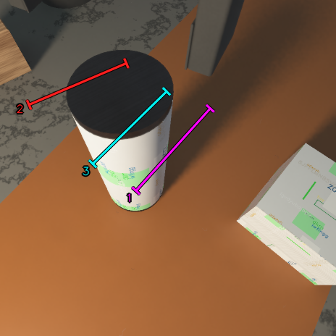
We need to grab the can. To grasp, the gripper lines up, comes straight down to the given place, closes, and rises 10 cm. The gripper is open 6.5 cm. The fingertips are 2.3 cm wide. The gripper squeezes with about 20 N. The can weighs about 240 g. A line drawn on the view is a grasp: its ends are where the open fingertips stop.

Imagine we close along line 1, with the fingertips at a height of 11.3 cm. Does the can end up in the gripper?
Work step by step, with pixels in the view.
Open fingertips: [135, 190] and [210, 108]
Way in: clear.
The fingers overlap it by 2.1 cm from their tips.
They meet a corner or a slope.
That's too steep for friction to hold.
Answer: No
